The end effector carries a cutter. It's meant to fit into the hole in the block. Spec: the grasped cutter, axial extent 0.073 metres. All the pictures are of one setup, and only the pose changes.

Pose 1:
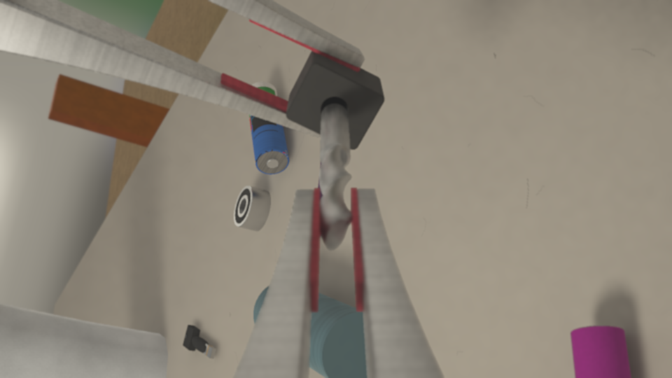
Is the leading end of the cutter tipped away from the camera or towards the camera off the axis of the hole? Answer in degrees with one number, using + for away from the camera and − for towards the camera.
0
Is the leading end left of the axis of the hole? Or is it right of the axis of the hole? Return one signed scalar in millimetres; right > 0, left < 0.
0.0
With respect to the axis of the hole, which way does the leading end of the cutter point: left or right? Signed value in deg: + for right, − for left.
0
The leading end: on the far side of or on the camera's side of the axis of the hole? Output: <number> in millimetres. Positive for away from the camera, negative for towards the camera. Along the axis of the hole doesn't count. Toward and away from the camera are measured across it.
0.0
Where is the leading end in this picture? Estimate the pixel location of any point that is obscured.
(334,115)

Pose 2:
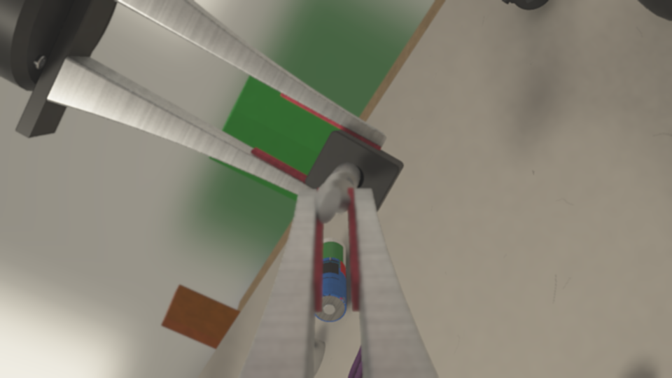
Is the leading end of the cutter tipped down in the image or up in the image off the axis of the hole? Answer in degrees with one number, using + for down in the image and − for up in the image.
0
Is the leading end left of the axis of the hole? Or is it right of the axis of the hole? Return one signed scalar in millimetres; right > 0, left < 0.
0.0
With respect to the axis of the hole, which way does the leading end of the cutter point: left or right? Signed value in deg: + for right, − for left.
-6
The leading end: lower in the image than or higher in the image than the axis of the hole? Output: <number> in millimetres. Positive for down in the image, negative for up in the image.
-1.4
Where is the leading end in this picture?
(347,175)

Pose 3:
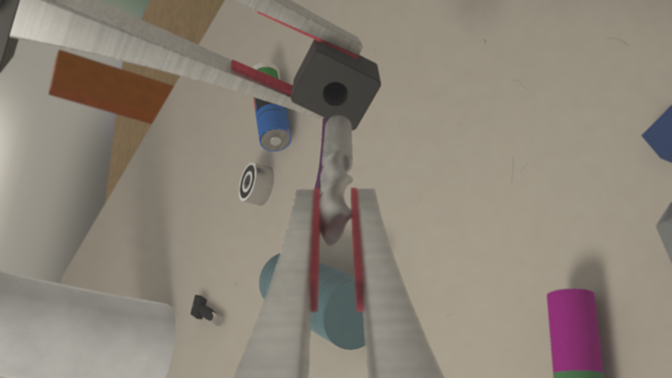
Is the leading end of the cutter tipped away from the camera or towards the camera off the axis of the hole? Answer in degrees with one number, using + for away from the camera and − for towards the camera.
+6
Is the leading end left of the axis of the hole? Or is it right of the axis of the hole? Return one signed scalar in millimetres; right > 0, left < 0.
+0.8
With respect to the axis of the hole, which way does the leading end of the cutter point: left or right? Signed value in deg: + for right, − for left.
+1
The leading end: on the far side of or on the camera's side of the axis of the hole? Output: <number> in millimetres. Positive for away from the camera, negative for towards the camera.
+1.1
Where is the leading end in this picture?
(338,127)

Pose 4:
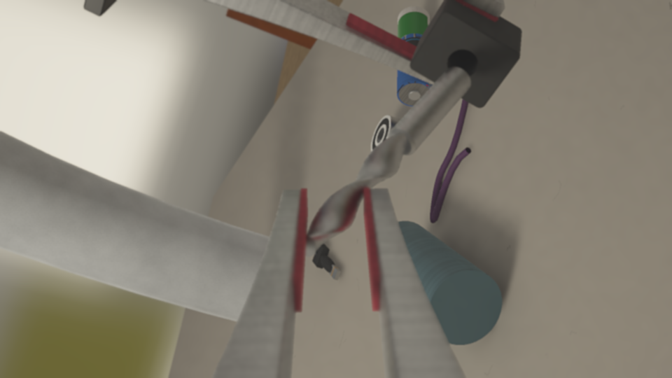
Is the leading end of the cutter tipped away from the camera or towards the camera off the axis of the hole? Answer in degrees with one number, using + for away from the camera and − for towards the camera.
-13
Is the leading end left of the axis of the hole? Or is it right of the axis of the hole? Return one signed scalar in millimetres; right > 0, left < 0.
0.0
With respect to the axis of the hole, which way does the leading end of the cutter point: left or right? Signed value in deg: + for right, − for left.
+18
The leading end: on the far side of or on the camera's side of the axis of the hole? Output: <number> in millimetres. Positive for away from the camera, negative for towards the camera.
+1.3
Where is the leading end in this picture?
(458,78)

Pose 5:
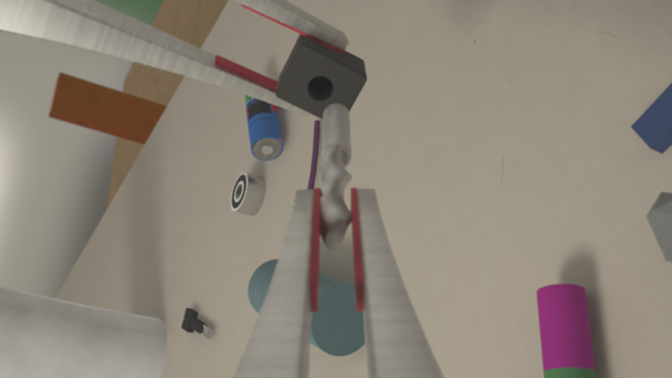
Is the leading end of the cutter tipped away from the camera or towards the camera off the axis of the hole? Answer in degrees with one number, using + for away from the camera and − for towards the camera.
0
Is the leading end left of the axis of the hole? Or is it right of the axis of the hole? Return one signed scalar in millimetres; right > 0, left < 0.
+5.2
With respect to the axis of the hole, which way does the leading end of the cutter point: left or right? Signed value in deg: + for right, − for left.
0
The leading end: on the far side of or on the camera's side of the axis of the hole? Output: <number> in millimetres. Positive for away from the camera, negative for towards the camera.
+0.8
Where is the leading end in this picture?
(336,115)

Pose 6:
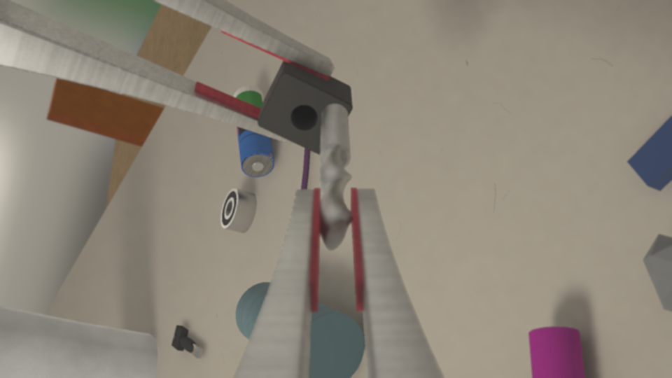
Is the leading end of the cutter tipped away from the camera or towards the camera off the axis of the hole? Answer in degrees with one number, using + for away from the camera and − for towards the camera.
0
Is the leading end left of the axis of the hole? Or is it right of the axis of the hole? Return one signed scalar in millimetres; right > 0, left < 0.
+9.6
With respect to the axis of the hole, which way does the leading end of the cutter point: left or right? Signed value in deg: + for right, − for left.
0
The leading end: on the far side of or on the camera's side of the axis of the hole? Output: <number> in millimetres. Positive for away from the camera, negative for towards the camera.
-5.1
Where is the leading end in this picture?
(334,115)

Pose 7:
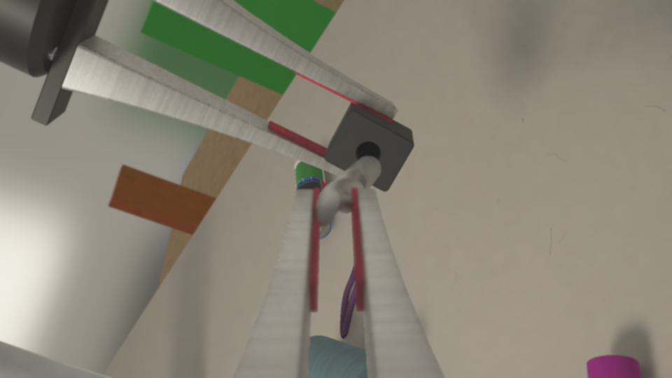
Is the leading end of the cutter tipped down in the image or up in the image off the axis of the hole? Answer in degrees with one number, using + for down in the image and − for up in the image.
+9
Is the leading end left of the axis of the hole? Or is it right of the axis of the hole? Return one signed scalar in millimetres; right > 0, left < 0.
+0.7
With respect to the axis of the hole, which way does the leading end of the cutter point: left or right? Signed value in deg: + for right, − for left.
+5
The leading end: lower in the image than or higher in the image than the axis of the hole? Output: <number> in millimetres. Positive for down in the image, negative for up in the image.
-1.1
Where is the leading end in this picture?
(368,168)

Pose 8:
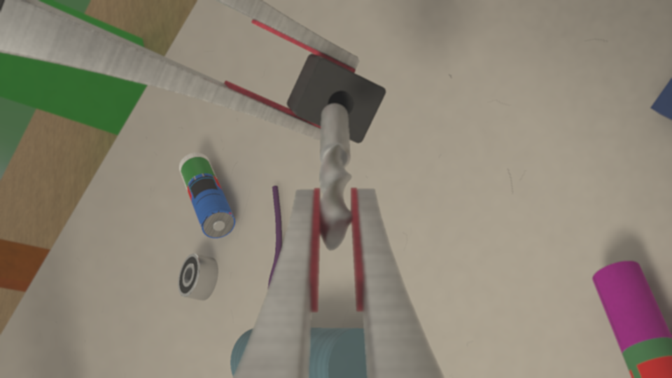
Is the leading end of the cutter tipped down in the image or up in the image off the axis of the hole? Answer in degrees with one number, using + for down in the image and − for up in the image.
-11
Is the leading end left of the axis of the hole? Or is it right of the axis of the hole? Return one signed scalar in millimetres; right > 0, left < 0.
-5.7
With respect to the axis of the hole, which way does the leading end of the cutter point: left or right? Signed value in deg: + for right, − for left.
+12
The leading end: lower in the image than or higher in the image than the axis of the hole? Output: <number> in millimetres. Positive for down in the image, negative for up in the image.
+1.0
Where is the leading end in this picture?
(334,115)
